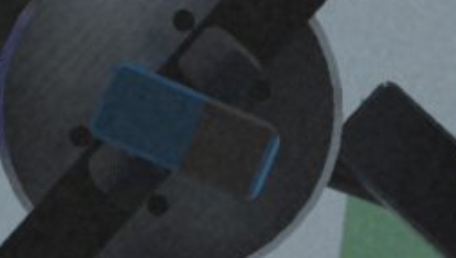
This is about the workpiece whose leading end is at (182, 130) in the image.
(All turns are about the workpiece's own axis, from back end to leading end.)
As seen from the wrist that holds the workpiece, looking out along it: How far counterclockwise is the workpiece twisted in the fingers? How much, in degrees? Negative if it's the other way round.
-19

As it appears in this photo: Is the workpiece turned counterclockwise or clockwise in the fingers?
Counterclockwise

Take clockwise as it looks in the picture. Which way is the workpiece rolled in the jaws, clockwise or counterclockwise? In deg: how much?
19 degrees counterclockwise
